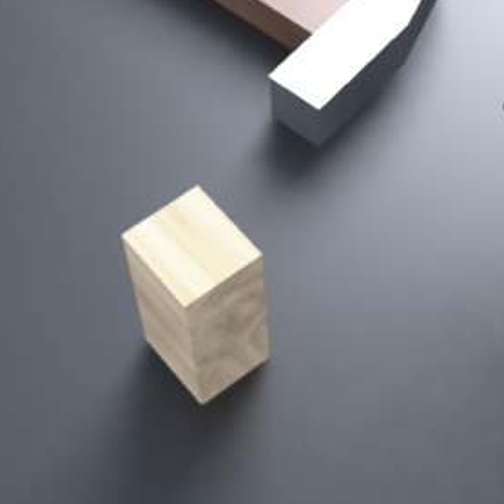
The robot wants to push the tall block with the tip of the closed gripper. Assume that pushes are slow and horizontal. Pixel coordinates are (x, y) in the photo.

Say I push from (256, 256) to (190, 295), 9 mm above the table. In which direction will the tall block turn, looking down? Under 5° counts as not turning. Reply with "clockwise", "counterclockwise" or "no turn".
counterclockwise
